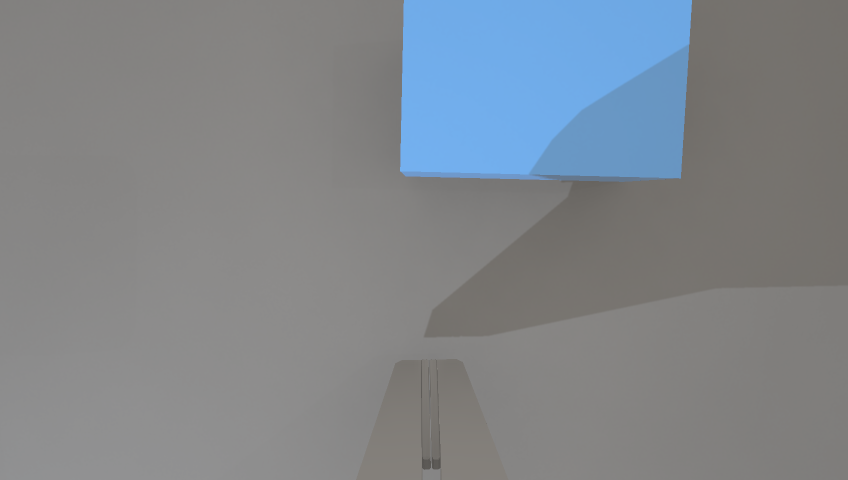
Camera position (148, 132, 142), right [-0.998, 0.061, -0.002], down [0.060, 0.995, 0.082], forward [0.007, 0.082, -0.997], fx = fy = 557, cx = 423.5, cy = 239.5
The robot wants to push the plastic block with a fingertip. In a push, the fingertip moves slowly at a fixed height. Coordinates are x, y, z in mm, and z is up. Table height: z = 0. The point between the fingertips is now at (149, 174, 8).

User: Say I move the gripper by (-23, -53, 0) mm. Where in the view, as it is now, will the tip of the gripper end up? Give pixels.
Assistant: (511, 143)

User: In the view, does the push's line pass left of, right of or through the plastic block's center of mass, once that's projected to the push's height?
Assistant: Through it

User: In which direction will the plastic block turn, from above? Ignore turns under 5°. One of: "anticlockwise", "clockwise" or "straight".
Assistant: straight
